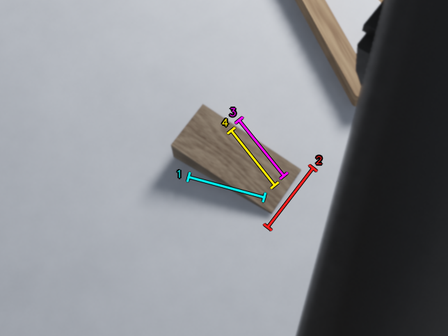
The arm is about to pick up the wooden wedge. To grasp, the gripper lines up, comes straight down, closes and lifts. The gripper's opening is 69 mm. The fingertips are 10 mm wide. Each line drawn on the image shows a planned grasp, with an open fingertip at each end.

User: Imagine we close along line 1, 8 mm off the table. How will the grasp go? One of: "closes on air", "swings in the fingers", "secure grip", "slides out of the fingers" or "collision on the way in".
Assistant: slides out of the fingers
